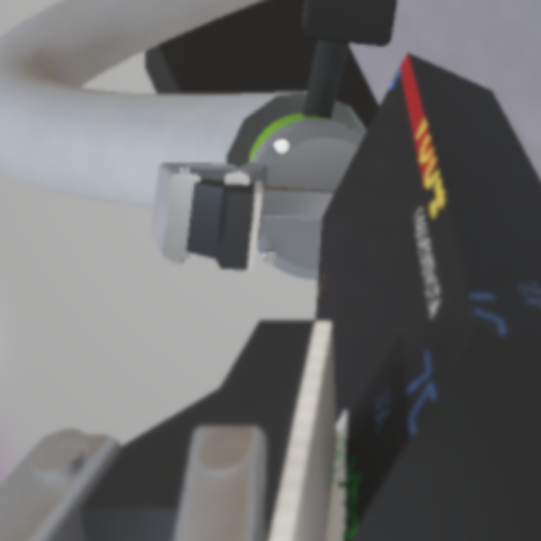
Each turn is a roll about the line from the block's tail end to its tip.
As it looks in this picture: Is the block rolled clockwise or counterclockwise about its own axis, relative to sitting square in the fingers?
Clockwise
